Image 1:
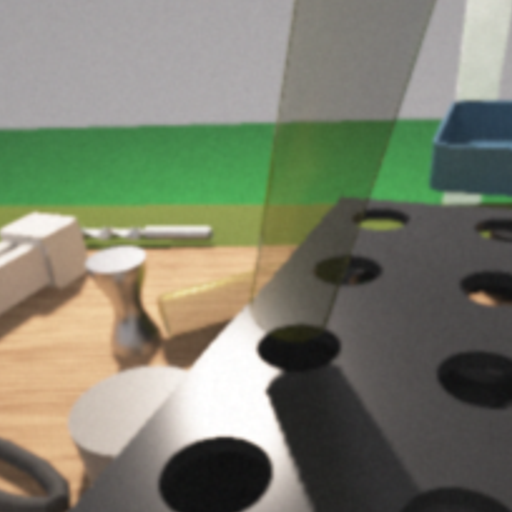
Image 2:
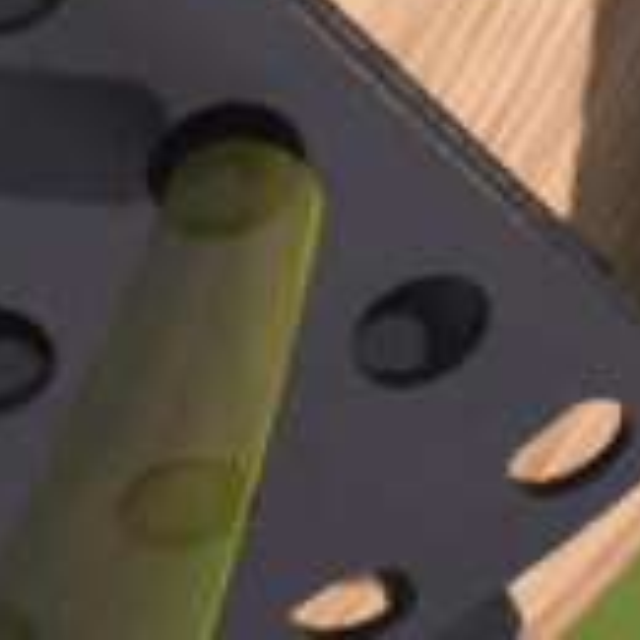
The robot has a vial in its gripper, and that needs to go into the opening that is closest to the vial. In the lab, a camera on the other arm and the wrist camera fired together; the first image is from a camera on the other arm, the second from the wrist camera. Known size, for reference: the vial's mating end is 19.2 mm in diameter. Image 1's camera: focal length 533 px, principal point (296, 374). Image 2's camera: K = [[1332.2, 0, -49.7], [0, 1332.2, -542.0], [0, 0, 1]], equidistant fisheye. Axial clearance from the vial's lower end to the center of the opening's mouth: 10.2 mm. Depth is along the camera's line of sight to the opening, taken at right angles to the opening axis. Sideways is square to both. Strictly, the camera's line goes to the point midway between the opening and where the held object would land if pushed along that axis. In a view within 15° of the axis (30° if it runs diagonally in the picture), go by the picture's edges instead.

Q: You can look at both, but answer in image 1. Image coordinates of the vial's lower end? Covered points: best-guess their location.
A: (288, 312)
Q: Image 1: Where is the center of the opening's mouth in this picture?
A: (298, 346)
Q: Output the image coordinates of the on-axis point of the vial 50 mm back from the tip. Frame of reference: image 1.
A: (337, 108)
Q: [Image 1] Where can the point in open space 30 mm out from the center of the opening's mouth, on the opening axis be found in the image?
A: (292, 232)
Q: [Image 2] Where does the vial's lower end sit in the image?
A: (245, 199)
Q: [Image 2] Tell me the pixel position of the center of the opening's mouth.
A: (226, 172)
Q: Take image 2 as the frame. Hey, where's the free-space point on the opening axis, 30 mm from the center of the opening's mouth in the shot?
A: (276, 299)
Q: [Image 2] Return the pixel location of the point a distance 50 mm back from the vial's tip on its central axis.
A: (150, 478)
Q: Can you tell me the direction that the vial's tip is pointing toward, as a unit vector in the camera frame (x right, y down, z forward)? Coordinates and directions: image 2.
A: [0.36, -0.06, 0.93]
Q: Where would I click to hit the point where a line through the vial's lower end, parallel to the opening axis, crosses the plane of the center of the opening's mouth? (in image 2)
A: (230, 160)
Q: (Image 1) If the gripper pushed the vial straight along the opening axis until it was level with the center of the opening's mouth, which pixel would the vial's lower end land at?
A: (291, 347)
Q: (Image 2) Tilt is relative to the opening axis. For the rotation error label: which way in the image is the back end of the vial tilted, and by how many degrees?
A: Left, 21°
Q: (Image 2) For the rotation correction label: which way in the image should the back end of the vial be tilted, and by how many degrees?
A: Right, 21°
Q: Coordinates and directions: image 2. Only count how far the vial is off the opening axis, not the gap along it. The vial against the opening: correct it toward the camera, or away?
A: away
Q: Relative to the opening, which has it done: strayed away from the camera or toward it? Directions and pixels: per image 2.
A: toward
